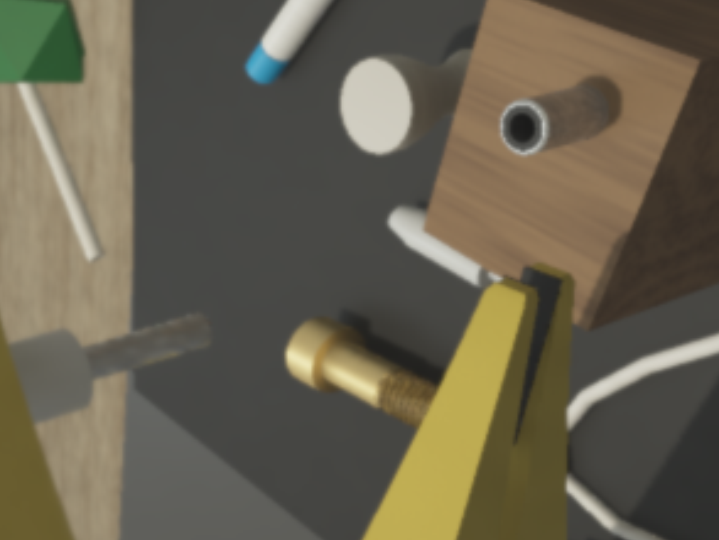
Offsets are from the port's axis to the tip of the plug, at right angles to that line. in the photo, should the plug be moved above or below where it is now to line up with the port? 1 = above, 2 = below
1

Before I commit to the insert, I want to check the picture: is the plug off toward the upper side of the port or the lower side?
It's off toward the lower side in the picture.

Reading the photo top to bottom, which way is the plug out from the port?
Toward the bottom

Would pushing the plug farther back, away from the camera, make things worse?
No
